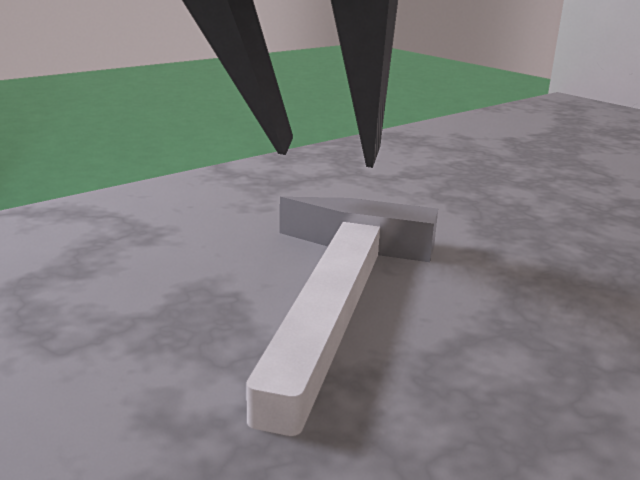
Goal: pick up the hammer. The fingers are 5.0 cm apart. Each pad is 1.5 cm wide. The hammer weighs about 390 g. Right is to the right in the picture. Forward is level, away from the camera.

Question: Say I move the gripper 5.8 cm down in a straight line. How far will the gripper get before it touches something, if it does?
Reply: About 3.0 cm
